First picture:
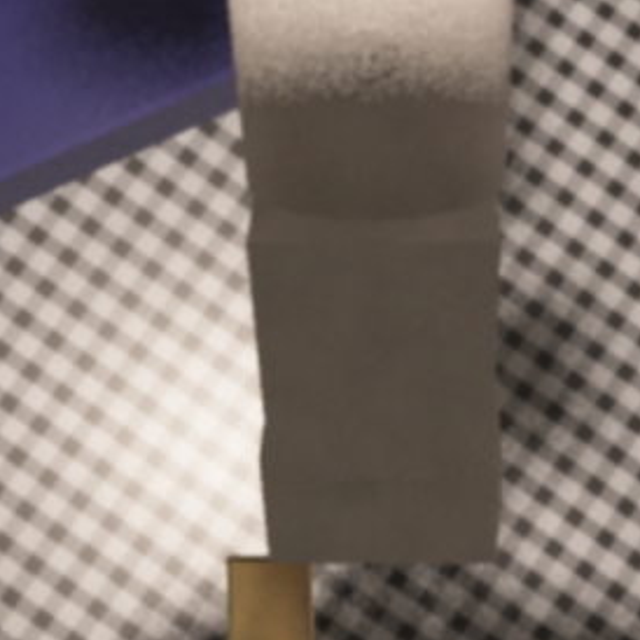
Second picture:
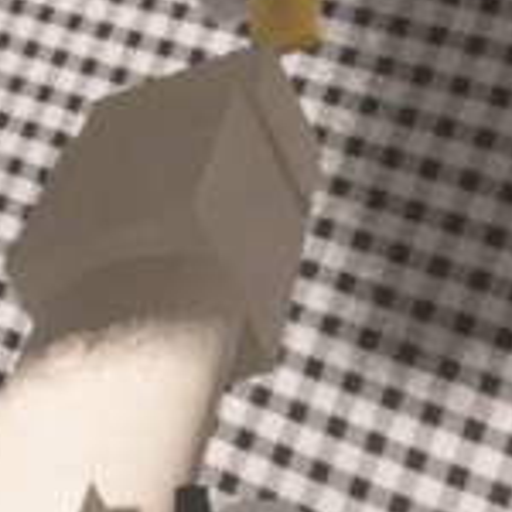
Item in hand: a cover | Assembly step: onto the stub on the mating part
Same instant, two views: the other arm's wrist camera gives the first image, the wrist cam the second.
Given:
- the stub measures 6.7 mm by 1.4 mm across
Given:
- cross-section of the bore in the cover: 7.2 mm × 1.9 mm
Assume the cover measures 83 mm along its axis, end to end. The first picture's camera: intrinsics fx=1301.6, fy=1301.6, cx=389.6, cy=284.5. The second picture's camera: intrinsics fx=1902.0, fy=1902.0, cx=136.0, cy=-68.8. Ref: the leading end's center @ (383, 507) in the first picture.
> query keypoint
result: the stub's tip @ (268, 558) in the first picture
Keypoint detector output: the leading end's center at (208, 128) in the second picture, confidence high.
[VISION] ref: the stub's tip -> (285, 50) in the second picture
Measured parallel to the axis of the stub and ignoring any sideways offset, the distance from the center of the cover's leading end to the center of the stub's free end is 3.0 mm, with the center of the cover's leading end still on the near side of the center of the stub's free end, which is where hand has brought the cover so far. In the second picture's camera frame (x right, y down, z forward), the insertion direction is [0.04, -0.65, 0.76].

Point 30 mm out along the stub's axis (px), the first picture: (258, 177)
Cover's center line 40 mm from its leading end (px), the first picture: (372, 47)
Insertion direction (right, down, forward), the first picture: [0.00, 0.96, 0.27]
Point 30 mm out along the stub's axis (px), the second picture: (292, 334)
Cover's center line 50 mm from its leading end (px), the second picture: (76, 485)
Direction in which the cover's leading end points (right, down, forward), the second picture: [0.20, -0.36, 0.91]
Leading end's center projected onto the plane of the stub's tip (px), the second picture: (208, 104)
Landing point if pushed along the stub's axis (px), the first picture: (383, 541)
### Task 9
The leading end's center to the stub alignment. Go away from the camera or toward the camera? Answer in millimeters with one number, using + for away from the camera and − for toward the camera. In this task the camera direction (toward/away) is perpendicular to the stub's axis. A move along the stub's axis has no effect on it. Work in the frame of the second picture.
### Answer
-7
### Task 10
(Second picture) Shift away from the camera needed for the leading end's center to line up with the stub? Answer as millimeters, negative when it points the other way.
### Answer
-7
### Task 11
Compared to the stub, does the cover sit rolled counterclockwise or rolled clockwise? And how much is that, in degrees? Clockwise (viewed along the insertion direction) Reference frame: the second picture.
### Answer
Clockwise, 0.7°
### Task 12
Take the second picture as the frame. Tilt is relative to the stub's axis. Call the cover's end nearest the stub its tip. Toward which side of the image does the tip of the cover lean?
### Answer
Right
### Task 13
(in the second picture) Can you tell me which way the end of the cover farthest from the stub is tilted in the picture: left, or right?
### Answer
Left
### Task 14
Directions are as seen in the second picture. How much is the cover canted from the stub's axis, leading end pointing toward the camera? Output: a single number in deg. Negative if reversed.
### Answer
-19.5
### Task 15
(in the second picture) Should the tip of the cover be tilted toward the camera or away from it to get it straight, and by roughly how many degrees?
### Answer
Toward the camera, 19.5°
